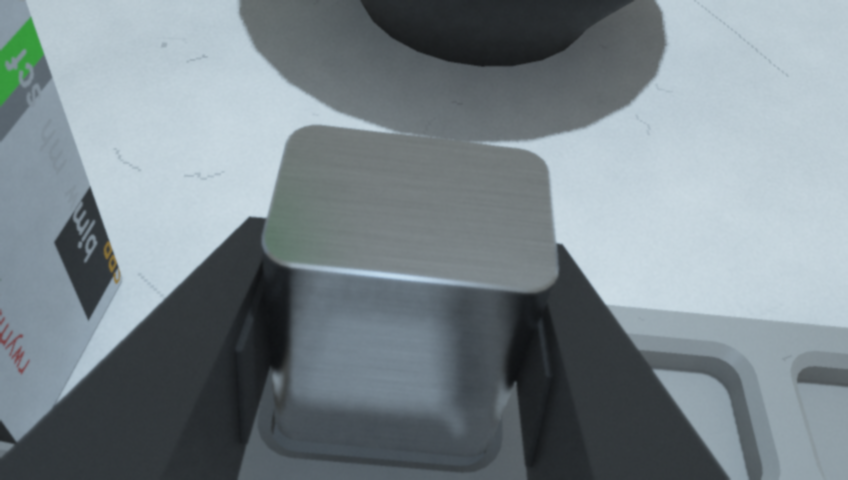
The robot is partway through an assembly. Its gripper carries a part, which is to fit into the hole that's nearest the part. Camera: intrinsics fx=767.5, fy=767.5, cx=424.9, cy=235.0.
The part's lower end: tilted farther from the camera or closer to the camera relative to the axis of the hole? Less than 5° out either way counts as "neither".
neither

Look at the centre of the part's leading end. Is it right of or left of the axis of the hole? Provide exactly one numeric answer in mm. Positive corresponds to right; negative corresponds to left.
+0.5

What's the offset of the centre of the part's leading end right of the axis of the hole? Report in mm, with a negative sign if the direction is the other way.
+0.5

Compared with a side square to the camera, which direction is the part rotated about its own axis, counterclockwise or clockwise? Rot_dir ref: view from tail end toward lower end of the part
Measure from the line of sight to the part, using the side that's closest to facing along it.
counterclockwise

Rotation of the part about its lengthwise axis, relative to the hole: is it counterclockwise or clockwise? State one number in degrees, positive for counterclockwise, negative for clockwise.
0

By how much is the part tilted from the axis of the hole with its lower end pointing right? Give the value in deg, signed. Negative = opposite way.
-1

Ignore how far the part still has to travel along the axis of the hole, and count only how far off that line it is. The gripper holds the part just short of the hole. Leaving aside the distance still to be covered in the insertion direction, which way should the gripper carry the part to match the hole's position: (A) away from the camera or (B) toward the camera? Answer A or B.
A

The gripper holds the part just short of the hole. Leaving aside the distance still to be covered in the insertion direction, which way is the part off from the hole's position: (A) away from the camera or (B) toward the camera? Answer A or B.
B

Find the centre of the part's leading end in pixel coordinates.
[388, 381]

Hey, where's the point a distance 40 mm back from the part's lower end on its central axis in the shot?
[414, 207]

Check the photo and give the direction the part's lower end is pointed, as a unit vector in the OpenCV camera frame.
[-0.11, 0.65, 0.75]

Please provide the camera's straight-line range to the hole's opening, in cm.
12.4 cm

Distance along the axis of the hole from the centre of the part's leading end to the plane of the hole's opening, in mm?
2.2 mm

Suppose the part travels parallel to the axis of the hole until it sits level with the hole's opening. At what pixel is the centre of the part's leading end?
[387, 388]
